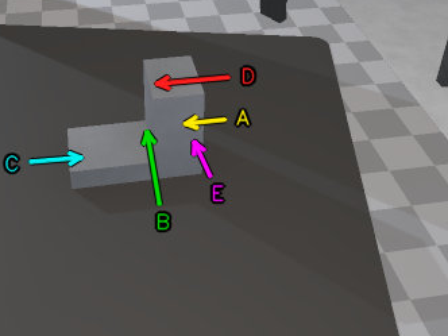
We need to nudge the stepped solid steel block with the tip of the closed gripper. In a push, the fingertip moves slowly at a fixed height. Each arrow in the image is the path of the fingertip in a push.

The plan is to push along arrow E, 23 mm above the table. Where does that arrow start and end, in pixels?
From (210, 176) to (194, 142)

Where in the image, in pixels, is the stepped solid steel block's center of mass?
(155, 127)

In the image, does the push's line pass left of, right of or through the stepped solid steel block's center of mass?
Right of it

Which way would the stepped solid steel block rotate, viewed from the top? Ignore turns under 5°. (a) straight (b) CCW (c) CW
b
